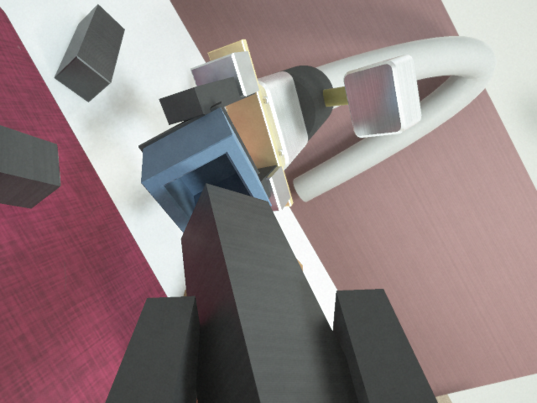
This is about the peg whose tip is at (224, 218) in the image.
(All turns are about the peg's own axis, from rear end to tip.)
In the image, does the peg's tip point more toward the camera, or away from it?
away
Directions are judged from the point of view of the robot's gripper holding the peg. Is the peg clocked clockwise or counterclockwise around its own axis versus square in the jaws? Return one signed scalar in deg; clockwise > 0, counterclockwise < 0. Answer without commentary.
+29
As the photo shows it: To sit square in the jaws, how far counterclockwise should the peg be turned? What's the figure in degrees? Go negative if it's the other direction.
+29
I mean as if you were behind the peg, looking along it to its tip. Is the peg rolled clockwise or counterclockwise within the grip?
clockwise
